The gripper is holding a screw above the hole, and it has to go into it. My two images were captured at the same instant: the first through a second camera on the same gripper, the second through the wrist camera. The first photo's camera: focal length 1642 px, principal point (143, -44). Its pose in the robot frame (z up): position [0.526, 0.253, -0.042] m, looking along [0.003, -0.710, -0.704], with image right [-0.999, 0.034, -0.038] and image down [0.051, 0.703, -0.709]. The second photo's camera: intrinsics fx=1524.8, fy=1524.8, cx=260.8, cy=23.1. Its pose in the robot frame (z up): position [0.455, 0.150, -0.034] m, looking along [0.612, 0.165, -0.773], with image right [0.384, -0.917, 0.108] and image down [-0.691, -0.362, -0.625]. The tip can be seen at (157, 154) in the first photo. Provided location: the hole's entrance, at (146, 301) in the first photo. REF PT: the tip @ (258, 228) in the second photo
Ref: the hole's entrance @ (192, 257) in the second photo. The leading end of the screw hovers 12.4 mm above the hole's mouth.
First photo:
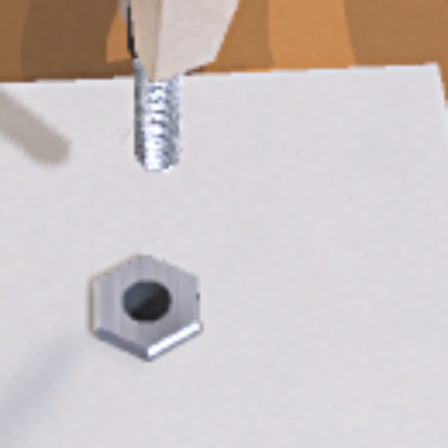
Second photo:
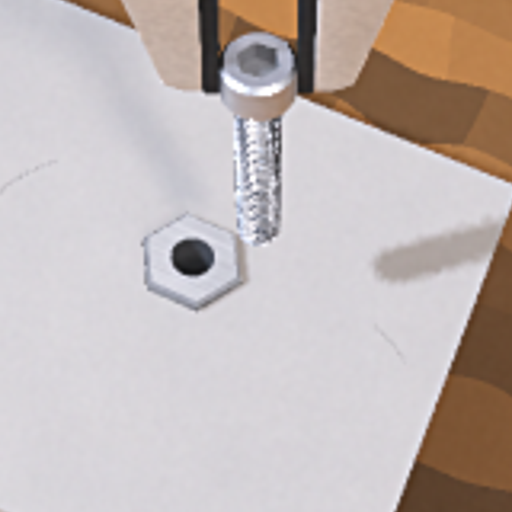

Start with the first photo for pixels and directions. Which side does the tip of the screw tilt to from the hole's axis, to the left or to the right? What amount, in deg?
2° left
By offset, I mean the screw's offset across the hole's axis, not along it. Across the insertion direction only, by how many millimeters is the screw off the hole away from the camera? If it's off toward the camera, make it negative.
+6 mm
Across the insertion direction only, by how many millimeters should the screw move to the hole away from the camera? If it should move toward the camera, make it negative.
-6 mm
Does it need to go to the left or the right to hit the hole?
left
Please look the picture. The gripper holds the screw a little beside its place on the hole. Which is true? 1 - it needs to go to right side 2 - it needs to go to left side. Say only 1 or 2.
2
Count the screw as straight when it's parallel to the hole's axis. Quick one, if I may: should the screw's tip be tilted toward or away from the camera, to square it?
Toward
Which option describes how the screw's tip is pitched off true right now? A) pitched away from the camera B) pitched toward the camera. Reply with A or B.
A
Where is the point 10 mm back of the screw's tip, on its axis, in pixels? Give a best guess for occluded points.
(158, 86)
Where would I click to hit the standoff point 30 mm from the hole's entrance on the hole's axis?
(131, 73)
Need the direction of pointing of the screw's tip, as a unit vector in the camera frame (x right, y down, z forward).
[0.00, 0.63, 0.77]
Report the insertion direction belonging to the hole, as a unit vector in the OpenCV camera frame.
[0.04, 0.71, 0.70]
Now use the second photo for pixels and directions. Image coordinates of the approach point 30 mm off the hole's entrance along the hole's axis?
(219, 72)
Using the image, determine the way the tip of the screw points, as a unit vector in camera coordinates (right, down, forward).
[0.00, 0.63, 0.77]
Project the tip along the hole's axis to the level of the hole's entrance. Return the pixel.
(244, 295)
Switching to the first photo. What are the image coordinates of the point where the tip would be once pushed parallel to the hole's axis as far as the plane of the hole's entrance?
(162, 240)
